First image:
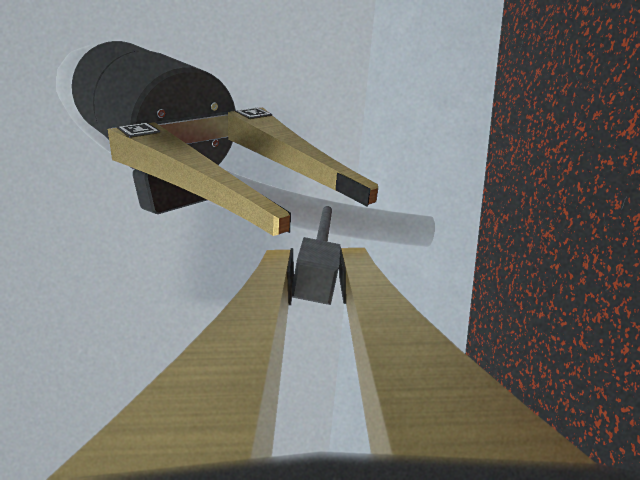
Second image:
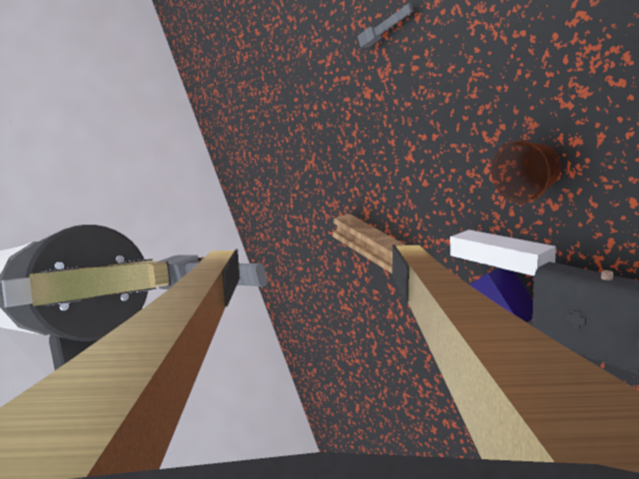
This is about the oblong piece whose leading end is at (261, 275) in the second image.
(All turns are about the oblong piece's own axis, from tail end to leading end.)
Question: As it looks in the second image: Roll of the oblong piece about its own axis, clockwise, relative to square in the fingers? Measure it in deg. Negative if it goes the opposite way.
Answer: -12
